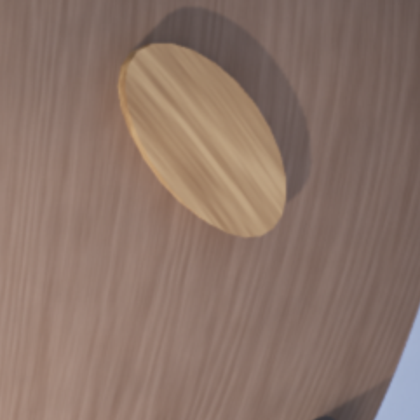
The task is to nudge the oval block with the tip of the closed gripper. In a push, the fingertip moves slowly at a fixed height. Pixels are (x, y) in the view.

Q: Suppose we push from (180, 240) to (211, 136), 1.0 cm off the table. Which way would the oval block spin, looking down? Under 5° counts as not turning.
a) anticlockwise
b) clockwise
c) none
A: c
